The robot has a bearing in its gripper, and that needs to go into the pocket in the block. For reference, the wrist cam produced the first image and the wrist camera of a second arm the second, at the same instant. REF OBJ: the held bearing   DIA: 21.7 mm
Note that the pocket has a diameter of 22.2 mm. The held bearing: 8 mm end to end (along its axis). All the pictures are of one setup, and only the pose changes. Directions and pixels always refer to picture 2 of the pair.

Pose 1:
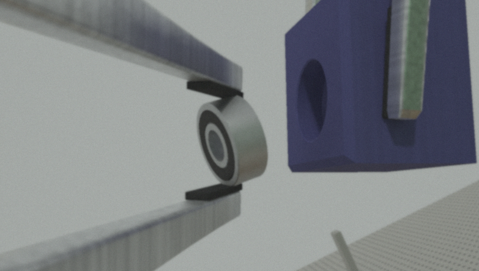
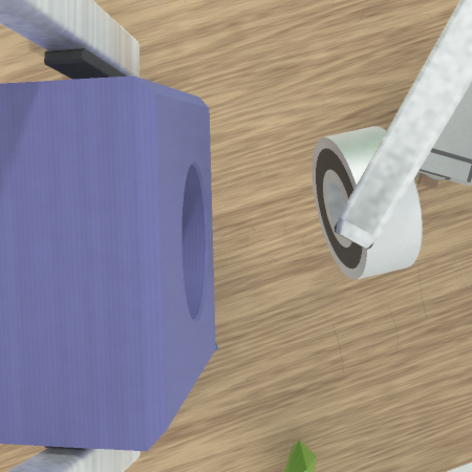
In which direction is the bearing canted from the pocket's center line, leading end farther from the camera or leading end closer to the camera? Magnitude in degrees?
18° closer
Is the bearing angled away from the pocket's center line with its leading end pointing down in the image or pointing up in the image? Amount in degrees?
12° down
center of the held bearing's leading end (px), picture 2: [337, 208]
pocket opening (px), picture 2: [196, 241]

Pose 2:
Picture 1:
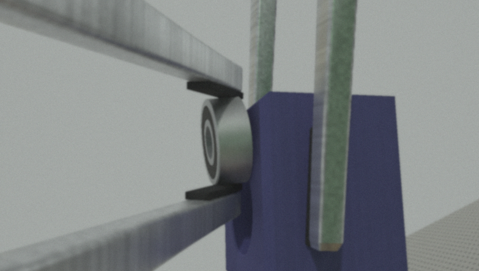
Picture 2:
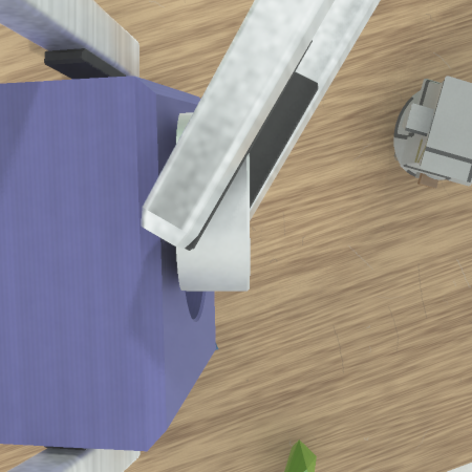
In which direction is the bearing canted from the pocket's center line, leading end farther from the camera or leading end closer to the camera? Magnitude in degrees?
6° closer
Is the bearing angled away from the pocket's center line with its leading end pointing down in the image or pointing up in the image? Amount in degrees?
0°
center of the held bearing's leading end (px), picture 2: [181, 202]
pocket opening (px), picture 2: [196, 241]

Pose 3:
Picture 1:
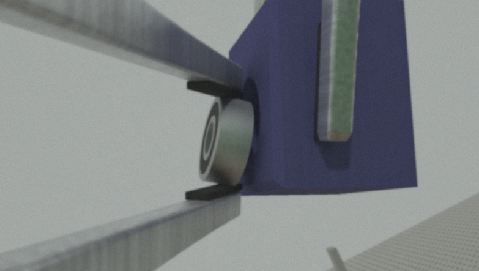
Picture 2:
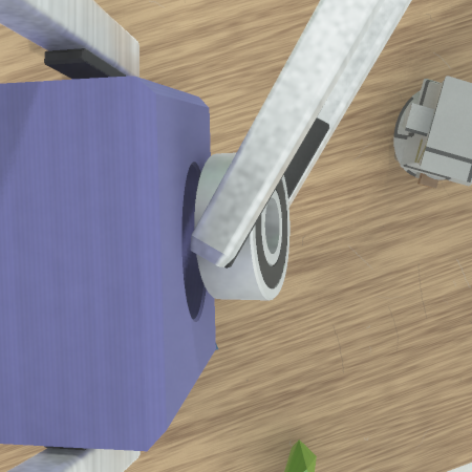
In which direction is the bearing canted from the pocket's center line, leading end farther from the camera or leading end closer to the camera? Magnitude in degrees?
10° farther
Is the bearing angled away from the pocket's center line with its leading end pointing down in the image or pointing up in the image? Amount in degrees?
0°
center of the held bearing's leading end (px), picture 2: [218, 226]
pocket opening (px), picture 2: [196, 241]

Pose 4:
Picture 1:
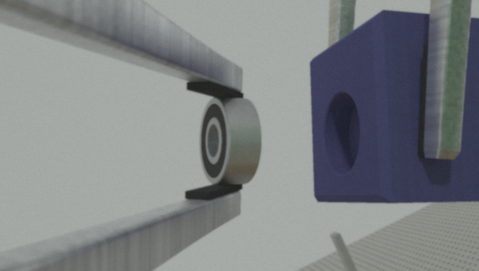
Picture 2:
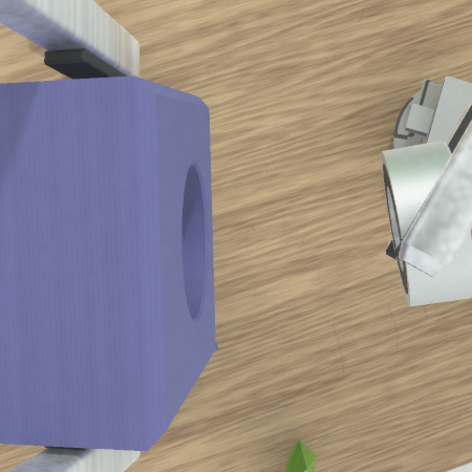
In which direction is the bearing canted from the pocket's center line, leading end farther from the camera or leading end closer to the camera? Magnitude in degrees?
0°
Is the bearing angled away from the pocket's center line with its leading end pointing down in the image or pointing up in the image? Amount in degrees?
9° down
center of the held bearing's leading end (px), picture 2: [395, 228]
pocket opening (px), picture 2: [196, 241]

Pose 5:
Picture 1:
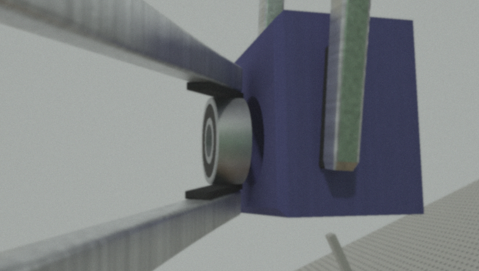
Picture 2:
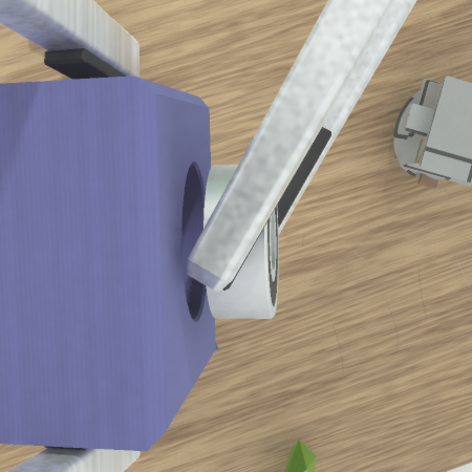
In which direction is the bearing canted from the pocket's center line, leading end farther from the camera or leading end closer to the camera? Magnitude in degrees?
0°
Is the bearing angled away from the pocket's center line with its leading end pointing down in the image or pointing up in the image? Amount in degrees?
0°
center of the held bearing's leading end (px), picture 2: [215, 241]
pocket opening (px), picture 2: [196, 241]

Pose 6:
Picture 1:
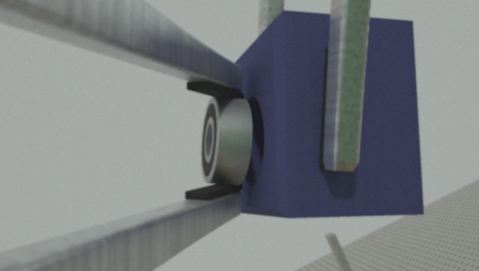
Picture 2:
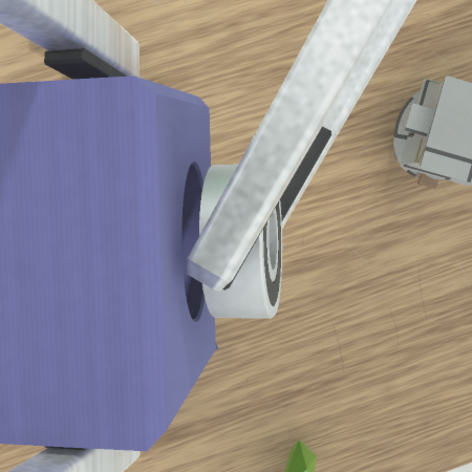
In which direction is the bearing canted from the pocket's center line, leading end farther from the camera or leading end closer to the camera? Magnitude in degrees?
3° farther
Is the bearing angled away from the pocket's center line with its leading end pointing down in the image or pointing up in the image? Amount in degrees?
0°
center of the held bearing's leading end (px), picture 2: [215, 241]
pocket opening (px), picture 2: [196, 241]
